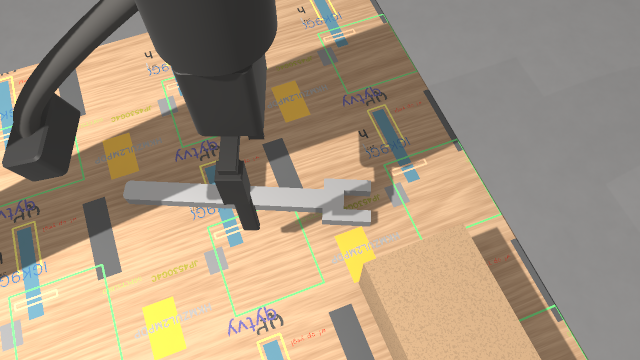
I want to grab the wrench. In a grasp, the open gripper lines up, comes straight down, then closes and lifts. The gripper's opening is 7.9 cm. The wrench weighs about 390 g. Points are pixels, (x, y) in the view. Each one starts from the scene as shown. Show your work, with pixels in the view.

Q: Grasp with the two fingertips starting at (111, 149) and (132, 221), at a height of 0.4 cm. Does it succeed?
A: Way in: clear.
The fingers overlap it by 0.7 cm from their tips.
They only catch its edge, so the first finger pushes it aside.
Answer: No.

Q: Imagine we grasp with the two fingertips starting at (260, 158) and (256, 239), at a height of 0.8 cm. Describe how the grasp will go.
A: Way in: clear.
The fingers overlap it by 0.3 cm from their tips.
Width at the pads: 1.8 cm
Once gripped, the pads press on it head-on.
Weight: about 390 g
Center of mass: (259, 198), 0.0 cm horizontally from the middle of where it's gripped
The pads can hold that.
Answer: It's held firmly, and lifts cleanly.

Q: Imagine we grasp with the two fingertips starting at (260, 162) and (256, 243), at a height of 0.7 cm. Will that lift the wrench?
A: Way in: clear.
The fingers overlap it by 0.4 cm from their tips.
Width at the pads: 1.8 cm
Once gripped, the pads press on it head-on.
Weight: about 390 g
Center of mass: (259, 198), 0.0 cm horizontally from the middle of where it's gripped
The pads can hold that.
Answer: Yes.

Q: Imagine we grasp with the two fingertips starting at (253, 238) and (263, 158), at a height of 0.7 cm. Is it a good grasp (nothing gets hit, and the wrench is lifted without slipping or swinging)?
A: Way in: clear.
The fingers overlap it by 0.4 cm from their tips.
Width at the pads: 1.7 cm
Once gripped, the pads press on it head-on.
Weight: about 390 g
Center of mass: (259, 198), 0.0 cm horizontally from the middle of where it's gripped
The pads can hold that.
Answer: Yes.

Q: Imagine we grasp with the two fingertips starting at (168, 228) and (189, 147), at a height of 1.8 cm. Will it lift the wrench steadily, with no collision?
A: Way in: clear.
Between the pads: nothing. They close 0.7 cm short of it.
Answer: No

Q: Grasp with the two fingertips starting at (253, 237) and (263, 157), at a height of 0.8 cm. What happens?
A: Way in: clear.
The fingers overlap it by 0.3 cm from their tips.
Width at the pads: 1.7 cm
Once gripped, the pads press on it head-on.
Weight: about 390 g
Center of mass: (259, 198), 0.0 cm horizontally from the middle of where it's gripped
The pads can hold that.
Answer: It's held firmly, and lifts cleanly.

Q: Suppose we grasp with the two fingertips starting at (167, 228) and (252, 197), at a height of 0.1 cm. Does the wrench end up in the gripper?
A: Way in: a finger hits the wrench at (254, 198).
Answer: No.

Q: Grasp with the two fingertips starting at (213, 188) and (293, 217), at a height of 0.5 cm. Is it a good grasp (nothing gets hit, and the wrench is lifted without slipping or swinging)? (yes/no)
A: Way in: a finger hits the wrench at (211, 184).
Answer: no
